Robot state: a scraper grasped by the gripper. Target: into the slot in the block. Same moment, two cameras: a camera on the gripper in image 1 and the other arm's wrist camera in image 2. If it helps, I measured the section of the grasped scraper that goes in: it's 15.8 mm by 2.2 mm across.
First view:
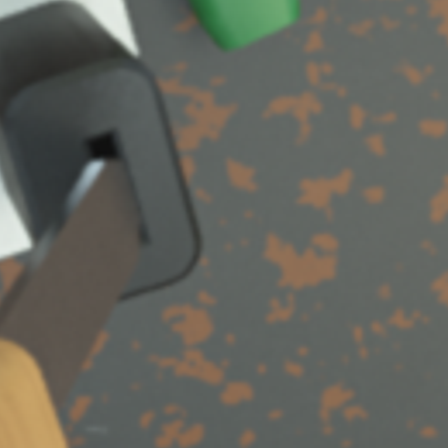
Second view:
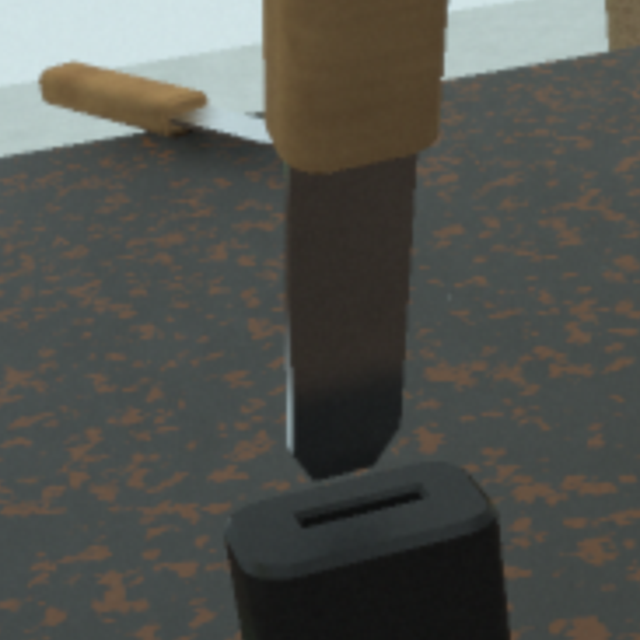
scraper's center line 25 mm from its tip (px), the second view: (346, 350)
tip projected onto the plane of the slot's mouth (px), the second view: (347, 505)

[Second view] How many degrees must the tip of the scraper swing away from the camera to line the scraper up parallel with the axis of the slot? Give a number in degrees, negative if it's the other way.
-26

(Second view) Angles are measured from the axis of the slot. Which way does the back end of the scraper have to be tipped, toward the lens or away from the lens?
Away from the lens
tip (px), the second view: (343, 471)

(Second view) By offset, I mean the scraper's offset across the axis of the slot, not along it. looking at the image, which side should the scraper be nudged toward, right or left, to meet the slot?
right
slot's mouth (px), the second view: (362, 505)

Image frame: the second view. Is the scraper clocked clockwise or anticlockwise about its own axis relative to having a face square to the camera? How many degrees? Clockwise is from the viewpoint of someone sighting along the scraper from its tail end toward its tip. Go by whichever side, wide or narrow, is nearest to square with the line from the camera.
20° anticlockwise
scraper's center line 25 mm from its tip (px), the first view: (83, 266)
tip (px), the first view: (128, 189)
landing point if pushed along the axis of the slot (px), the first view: (120, 178)
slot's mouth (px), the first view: (116, 192)
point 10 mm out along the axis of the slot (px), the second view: (353, 441)
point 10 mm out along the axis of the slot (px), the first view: (131, 212)

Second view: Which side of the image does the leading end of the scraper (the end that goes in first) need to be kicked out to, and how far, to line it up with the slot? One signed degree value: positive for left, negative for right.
-6°

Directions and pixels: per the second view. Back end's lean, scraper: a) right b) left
a

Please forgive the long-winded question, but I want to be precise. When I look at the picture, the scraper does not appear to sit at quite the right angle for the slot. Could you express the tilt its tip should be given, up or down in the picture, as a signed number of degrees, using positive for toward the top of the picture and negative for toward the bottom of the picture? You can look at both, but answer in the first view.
-9°

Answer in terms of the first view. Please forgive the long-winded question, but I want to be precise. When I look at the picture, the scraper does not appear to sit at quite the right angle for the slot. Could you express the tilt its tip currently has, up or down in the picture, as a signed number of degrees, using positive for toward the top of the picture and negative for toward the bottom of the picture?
+9°
